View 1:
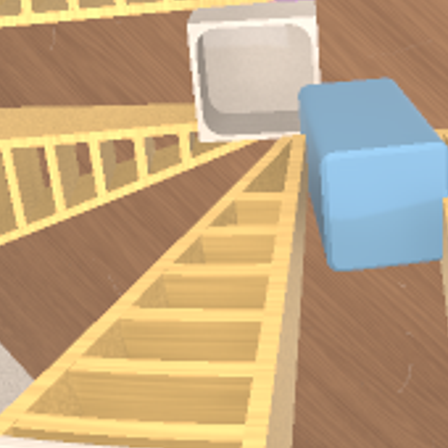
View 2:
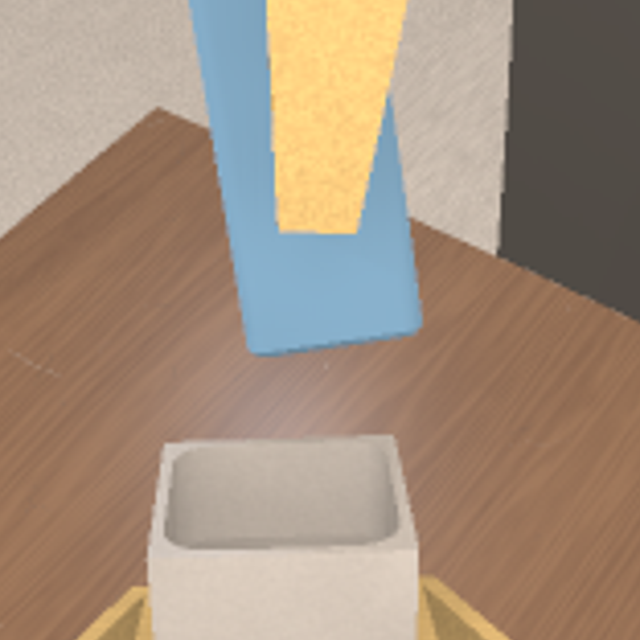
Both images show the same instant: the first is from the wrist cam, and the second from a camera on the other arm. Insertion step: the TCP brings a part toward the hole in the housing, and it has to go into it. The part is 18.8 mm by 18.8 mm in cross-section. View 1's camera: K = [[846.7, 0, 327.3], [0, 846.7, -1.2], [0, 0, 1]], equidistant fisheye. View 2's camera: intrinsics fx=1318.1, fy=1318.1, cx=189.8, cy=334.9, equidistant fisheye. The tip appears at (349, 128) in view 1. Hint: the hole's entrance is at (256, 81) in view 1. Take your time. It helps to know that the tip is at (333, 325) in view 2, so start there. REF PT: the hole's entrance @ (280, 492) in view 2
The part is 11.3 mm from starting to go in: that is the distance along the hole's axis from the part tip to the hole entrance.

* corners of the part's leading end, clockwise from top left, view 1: (301, 88), (391, 80), (395, 165), (307, 174)
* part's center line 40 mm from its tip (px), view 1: (386, 204)
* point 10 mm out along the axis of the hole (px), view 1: (253, 99)
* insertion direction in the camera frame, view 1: [-0.03, -0.26, 0.97]
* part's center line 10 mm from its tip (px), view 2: (320, 238)
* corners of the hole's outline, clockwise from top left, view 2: (174, 447), (383, 439), (404, 543), (160, 551)
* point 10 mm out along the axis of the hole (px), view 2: (277, 402)
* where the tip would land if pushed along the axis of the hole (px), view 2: (334, 418)
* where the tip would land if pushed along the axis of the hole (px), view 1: (346, 105)
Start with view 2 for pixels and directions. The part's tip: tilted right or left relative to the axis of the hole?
right
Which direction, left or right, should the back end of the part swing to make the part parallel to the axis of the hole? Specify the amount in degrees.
right, 7°
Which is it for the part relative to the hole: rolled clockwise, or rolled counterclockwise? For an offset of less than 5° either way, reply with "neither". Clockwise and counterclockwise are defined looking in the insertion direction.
neither
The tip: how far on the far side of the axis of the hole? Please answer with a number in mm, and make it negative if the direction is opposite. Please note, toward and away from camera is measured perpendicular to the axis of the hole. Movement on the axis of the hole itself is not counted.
+18.0
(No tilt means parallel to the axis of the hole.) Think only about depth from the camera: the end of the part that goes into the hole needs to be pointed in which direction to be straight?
Away from the camera
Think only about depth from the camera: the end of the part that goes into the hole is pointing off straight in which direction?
Toward the camera
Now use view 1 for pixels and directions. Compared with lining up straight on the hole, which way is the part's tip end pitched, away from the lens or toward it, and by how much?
Away from the lens, 7°
